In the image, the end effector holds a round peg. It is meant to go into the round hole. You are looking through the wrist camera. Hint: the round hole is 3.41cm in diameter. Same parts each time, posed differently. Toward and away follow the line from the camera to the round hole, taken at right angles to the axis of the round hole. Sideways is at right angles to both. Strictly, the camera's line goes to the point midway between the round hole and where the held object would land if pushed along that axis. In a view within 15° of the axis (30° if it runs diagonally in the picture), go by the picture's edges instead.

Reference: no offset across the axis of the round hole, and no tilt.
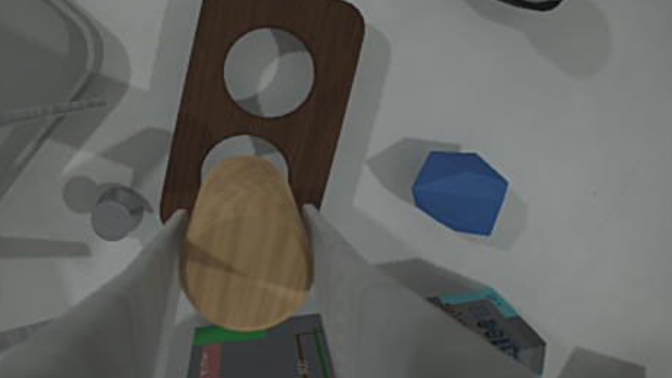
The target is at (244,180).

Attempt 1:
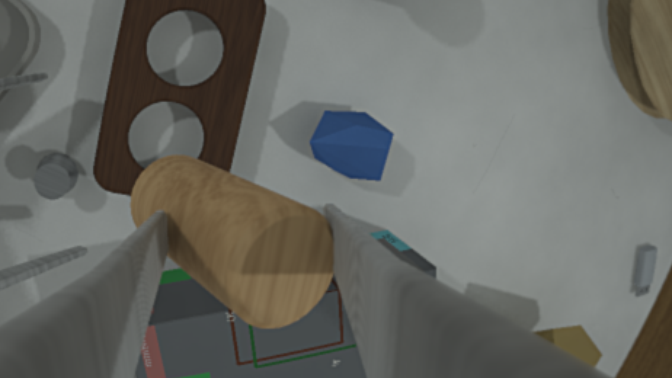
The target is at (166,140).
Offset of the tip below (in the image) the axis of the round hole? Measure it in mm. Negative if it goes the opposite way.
8.6

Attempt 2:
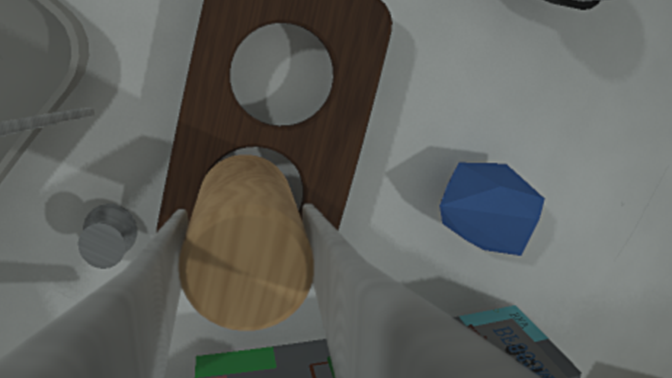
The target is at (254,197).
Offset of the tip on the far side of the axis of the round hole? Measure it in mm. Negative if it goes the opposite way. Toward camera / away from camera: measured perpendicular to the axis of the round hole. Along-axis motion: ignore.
-0.8

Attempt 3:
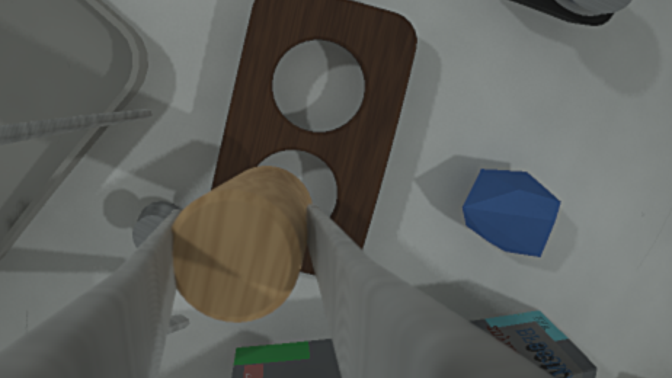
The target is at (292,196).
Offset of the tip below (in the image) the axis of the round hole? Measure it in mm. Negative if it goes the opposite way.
0.5

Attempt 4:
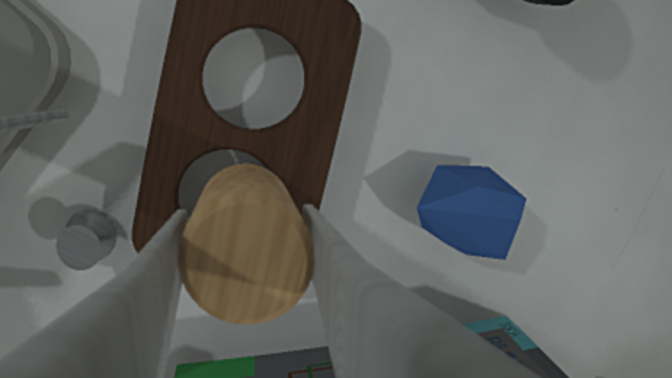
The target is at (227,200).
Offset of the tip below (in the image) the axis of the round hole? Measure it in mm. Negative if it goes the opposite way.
2.1

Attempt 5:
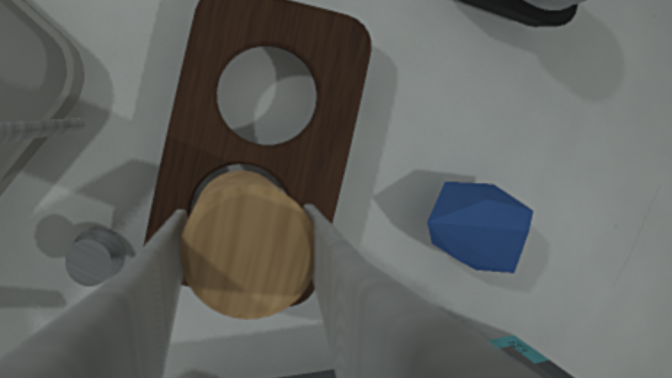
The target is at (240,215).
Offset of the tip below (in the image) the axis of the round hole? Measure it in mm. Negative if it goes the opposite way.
-0.1

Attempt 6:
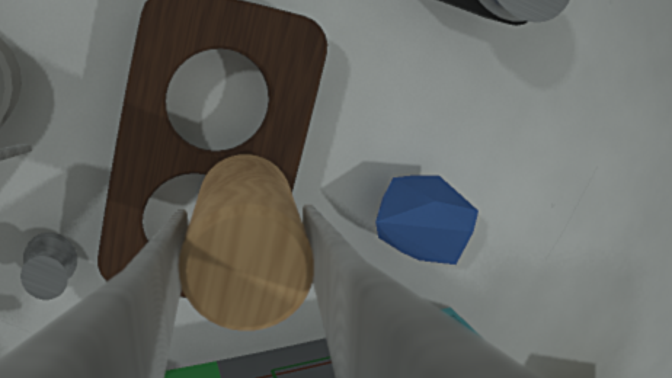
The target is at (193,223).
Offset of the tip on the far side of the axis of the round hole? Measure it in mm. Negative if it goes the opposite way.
-1.6

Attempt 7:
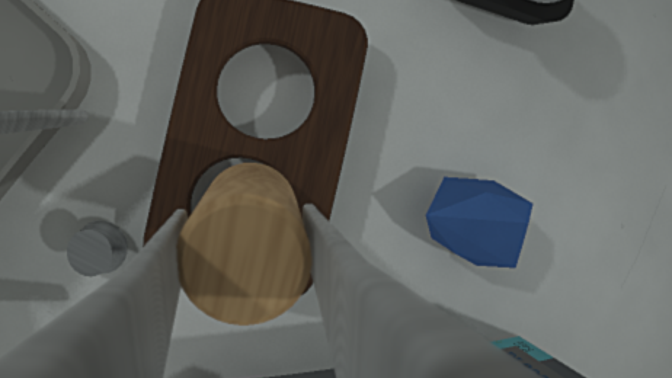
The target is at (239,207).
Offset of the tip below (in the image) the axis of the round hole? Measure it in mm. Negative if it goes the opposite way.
-0.4
